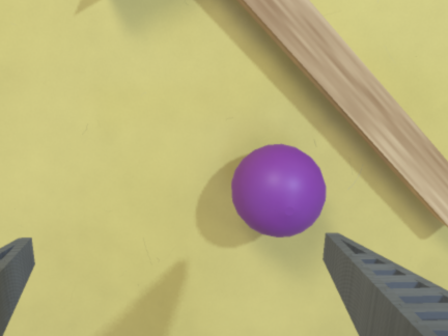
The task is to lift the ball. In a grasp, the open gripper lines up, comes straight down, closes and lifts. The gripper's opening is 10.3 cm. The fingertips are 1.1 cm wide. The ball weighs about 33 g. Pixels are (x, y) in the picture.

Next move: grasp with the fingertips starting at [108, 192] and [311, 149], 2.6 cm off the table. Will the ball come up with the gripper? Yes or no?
No
